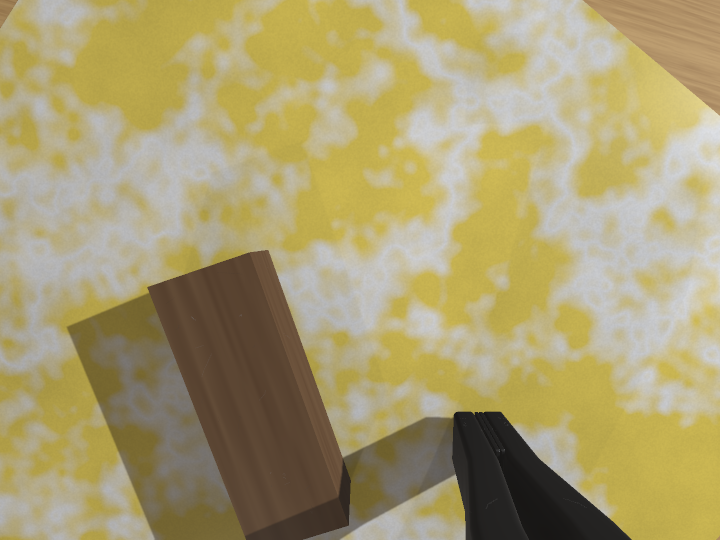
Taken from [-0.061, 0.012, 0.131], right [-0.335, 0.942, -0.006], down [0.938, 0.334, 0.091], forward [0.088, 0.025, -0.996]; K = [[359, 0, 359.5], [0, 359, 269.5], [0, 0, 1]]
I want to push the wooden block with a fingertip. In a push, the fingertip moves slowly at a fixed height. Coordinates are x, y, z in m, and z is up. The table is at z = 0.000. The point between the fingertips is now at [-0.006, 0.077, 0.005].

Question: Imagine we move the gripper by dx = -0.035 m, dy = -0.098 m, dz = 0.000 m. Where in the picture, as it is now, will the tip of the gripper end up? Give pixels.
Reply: [253, 258]

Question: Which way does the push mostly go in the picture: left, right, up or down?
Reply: left

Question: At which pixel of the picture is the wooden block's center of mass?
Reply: [260, 394]

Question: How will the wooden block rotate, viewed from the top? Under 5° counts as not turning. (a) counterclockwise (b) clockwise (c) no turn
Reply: a
